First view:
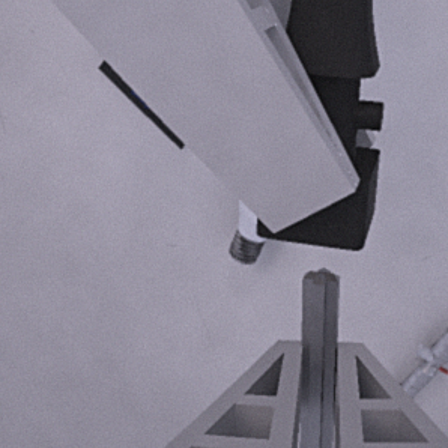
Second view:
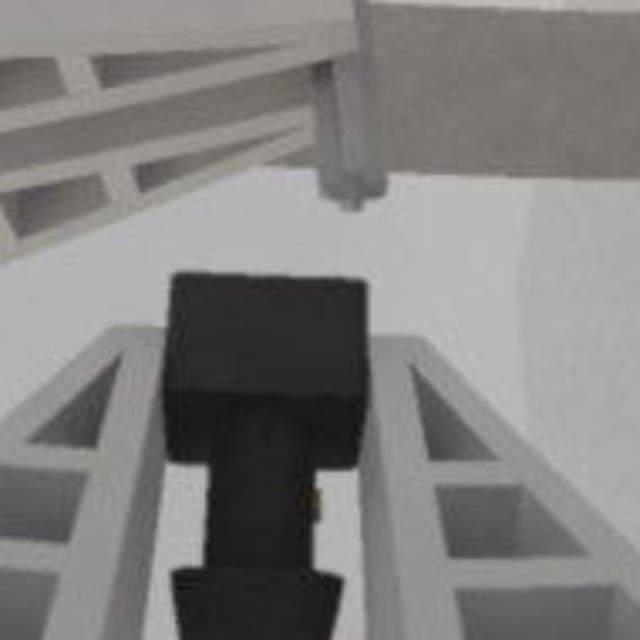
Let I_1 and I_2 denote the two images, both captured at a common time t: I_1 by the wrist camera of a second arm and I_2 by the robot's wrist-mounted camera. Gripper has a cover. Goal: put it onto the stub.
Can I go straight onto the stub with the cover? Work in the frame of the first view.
Not yet. Tilt the cover's back end 2° left and 5° away from the camera, pivoting on its leading end. Move the cover 0.8 mm right and 8.8 mm away from the camera. Then slide it straight on.

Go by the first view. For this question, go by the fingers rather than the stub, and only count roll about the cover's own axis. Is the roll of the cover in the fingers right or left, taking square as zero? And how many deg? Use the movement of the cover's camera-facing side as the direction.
0°

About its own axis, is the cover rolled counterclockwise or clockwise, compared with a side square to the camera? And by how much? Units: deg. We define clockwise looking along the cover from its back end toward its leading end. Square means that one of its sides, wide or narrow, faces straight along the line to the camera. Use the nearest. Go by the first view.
clockwise, 9°
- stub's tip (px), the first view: [321, 271]
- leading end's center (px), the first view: [318, 223]
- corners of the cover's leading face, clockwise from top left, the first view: [280, 198], [375, 210], [362, 252], [254, 237]
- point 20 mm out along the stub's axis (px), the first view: [324, 169]
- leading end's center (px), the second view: [268, 318]
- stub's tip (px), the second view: [354, 200]
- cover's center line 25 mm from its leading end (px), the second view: [257, 572]
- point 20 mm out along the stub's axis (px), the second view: [370, 379]
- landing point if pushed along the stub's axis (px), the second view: [263, 207]
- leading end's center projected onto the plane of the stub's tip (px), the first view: [316, 291]
